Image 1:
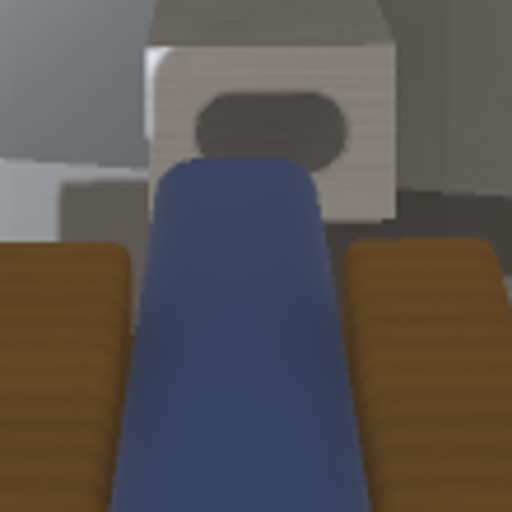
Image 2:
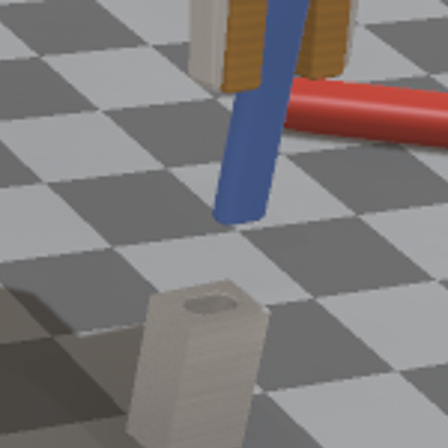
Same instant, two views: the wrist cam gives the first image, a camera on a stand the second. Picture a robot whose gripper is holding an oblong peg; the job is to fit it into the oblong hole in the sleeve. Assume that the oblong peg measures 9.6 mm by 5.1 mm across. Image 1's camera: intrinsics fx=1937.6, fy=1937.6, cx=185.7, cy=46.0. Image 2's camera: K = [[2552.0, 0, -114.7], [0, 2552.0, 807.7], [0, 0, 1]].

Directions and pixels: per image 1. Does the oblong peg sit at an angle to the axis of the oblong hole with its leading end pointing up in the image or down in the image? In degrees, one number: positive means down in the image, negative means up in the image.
0
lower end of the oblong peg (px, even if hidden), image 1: (236,197)
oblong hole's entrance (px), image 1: (271,134)
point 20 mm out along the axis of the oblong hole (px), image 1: (278,220)
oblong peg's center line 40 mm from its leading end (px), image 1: (239,483)
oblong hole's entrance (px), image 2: (210,302)
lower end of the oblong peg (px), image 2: (237,218)
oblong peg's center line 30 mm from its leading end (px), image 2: (273,41)
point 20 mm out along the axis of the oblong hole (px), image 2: (232,191)
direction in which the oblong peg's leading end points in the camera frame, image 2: [-0.10, 0.77, 0.63]
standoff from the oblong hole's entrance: 15 mm
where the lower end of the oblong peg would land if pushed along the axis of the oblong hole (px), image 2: (221,300)
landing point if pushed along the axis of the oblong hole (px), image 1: (235,136)
